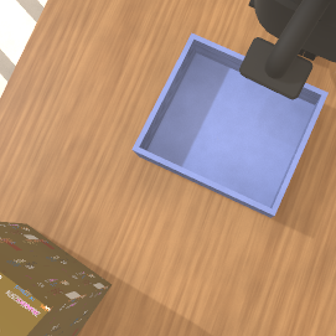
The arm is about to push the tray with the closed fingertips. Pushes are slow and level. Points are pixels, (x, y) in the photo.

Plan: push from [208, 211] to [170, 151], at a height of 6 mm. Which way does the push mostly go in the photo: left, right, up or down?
up

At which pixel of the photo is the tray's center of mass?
[231, 127]

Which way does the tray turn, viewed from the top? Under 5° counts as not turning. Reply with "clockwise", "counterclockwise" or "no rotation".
clockwise
